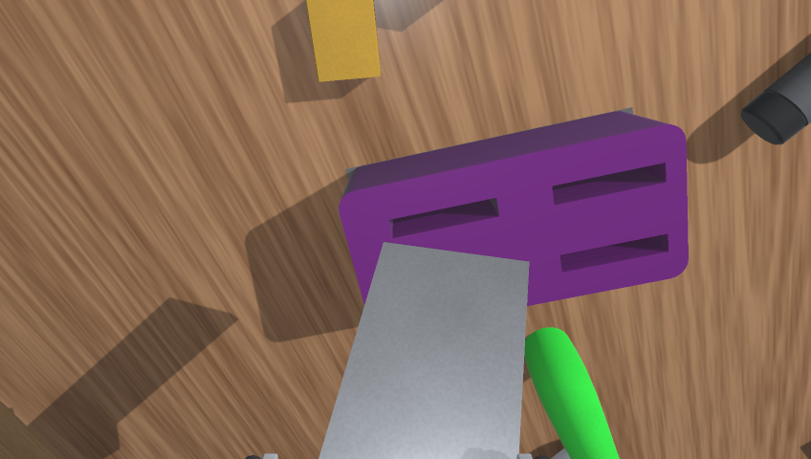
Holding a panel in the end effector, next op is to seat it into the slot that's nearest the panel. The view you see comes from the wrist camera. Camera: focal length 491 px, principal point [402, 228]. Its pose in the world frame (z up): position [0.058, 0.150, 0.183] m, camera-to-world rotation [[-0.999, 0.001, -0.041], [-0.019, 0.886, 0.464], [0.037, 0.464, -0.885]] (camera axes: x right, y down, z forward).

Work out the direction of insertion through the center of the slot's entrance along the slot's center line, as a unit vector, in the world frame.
[-0.03, 0.14, -0.99]

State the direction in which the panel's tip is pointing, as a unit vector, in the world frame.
[-0.23, -0.38, -0.90]

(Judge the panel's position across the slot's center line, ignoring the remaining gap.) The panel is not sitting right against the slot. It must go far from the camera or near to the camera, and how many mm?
Far from the camera, by 5.0 mm.

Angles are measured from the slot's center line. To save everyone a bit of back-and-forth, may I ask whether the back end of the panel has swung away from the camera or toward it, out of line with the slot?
Away

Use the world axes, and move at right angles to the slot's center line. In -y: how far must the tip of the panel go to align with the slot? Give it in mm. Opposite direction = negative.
-4.7

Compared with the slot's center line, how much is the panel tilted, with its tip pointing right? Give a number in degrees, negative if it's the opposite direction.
20

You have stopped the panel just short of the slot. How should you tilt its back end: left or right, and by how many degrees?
Right, 20°

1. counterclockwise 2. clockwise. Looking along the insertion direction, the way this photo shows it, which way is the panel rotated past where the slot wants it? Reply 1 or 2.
2

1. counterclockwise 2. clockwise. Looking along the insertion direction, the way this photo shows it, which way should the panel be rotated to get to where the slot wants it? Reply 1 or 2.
1

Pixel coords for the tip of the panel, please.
[454, 257]

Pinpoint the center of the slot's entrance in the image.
[443, 218]

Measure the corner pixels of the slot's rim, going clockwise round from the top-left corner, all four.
[388, 220], [496, 197], [499, 216], [392, 238]

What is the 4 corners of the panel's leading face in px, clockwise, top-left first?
[383, 241], [529, 261], [526, 274], [385, 254]

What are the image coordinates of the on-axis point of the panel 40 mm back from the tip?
[425, 422]

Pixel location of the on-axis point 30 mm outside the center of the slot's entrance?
[453, 253]

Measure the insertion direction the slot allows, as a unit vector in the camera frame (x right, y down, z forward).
[-0.01, -0.34, 0.94]

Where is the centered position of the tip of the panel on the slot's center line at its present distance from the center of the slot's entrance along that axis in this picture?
[459, 275]

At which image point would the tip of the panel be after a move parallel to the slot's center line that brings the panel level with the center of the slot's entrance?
[440, 204]
